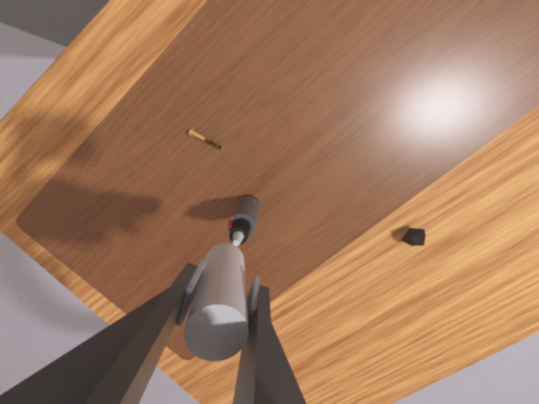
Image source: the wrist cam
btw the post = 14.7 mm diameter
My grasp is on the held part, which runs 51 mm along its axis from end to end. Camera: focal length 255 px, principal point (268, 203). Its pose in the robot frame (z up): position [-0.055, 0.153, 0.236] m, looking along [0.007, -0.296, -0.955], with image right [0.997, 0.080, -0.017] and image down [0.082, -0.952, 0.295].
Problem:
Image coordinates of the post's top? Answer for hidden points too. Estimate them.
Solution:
(236, 243)
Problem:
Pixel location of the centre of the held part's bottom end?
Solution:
(225, 260)
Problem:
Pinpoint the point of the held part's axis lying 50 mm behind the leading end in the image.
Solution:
(216, 330)
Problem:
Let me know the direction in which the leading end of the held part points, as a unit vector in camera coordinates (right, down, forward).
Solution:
[-0.12, -0.18, 0.98]
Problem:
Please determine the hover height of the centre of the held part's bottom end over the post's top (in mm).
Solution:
44.4 mm
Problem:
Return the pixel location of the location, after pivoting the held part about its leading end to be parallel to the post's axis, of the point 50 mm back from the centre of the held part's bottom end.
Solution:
(194, 348)
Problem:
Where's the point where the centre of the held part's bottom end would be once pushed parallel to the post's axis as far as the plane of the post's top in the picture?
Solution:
(237, 225)
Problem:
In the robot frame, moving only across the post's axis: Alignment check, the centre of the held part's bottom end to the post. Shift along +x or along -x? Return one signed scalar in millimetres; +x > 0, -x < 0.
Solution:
-0.2
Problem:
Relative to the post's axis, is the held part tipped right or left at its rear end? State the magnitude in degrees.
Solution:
right, 5.3 degrees
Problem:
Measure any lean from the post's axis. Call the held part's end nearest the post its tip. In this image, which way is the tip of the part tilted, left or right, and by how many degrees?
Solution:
Left, 5.3 degrees
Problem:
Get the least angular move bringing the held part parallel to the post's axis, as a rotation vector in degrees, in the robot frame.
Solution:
[7, -7, 0]
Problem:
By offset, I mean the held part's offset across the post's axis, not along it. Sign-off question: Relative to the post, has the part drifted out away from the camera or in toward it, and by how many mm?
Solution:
In toward the camera, 12.2 mm
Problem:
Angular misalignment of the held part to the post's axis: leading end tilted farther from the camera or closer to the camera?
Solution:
farther
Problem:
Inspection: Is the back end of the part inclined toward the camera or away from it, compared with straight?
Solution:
The back end is inclined 8.9° toward the camera.
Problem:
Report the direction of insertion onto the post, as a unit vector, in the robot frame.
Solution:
[0.00, 0.00, -1.00]
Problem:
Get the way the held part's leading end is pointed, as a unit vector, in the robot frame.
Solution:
[-0.13, -0.13, -0.98]
